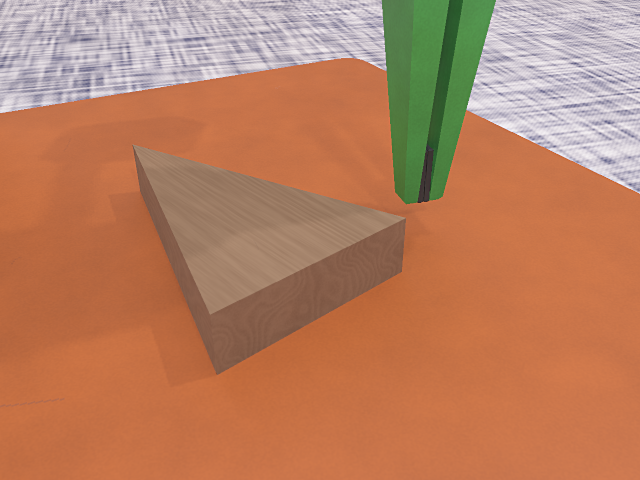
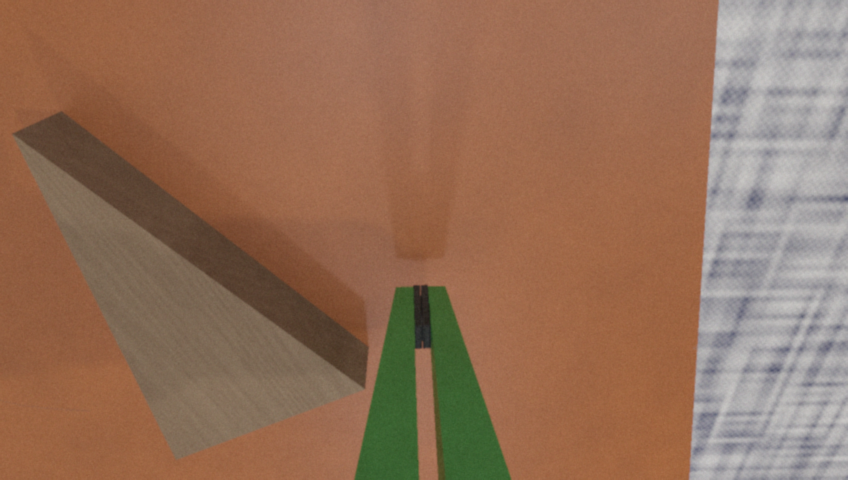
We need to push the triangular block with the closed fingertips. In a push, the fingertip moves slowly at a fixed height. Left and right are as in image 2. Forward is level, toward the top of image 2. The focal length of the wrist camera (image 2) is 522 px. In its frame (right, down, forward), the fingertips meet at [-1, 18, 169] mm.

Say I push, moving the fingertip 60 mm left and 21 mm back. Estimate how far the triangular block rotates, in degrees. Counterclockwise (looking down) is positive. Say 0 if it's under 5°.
-27

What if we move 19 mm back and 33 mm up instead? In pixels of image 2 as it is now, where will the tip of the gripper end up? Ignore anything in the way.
[424, 416]

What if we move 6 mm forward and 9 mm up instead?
[421, 295]
